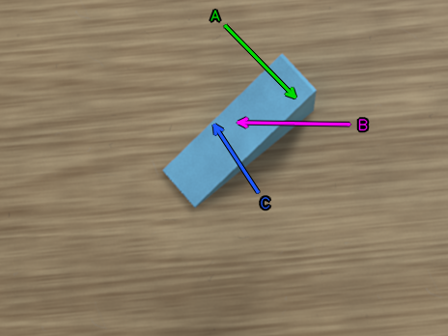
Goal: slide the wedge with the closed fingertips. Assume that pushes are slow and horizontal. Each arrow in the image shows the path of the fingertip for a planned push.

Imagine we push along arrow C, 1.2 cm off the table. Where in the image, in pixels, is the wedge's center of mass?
(255, 120)

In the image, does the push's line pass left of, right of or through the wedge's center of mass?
Left of it

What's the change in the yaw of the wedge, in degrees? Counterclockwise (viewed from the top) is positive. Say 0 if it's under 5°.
-44
